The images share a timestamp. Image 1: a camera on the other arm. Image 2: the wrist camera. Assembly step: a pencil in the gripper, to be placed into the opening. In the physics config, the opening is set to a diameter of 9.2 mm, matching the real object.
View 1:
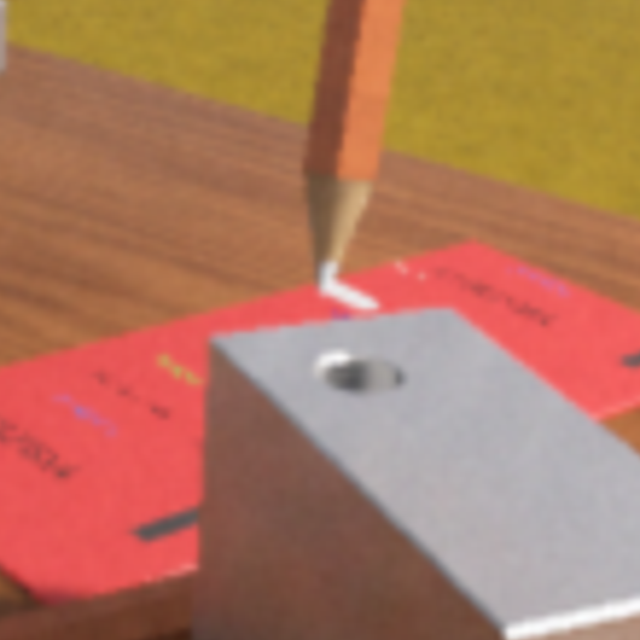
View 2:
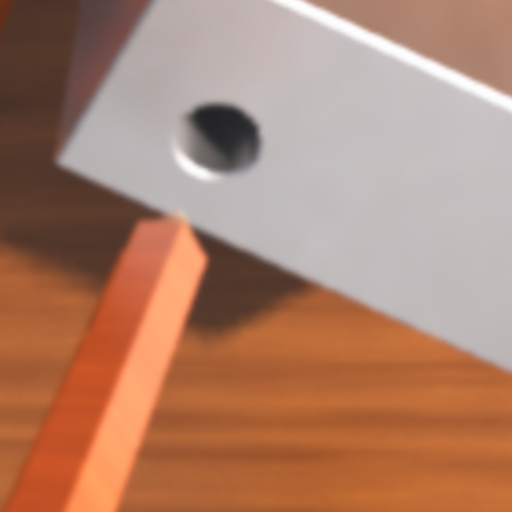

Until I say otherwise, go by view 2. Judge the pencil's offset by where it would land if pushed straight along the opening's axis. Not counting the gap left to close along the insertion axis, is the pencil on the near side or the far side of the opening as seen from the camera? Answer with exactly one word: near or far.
far
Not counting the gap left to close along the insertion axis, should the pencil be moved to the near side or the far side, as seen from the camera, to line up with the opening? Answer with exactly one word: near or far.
near
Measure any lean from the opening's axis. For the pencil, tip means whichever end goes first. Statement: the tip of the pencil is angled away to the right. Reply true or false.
true
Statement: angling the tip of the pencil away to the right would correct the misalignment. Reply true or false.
false
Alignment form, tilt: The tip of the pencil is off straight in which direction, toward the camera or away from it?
The tip is off straight by 15° away from the camera.
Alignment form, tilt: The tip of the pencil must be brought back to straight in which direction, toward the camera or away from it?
The tip must be brought back 15° toward the camera.
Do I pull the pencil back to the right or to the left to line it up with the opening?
right
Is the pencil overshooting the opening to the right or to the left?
left
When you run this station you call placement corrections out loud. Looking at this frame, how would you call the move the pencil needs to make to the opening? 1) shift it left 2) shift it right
2
